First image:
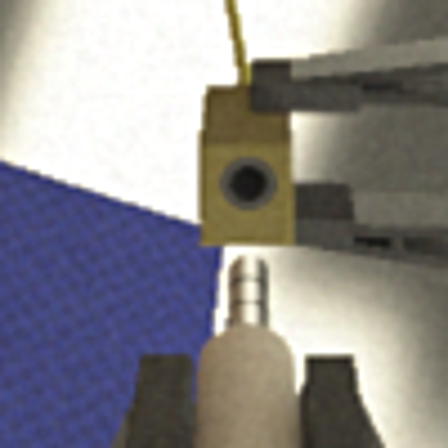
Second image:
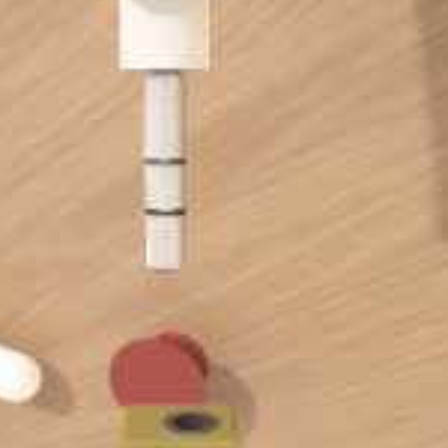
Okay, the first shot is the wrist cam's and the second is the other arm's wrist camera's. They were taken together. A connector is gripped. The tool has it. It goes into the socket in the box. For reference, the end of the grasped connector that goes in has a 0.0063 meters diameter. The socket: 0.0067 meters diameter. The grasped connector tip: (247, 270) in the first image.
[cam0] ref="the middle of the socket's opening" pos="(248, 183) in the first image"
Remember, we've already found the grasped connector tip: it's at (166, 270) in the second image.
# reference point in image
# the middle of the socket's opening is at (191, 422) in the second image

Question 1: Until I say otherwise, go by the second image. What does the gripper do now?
Move the connector 4.2 mm to the right. Then push it straight in.
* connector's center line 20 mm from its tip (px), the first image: (247, 331)
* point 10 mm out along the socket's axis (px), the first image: (248, 205)
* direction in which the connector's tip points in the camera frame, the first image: [-0.02, -0.31, 0.95]
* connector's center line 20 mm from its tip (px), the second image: (165, 139)
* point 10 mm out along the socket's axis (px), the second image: (191, 367)
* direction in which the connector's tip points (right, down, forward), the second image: [0.00, 0.94, 0.34]
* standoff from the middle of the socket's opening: 26.4 mm
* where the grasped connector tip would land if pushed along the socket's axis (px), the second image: (166, 422)
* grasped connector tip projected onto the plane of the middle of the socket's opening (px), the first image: (247, 206)

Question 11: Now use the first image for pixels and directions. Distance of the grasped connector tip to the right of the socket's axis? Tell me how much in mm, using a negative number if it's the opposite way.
-0.2

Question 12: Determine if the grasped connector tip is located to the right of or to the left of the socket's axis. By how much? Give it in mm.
left, 0.2 mm

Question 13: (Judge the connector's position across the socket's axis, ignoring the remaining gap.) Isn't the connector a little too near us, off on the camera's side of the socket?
No

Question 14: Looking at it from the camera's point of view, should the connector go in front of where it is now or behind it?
front
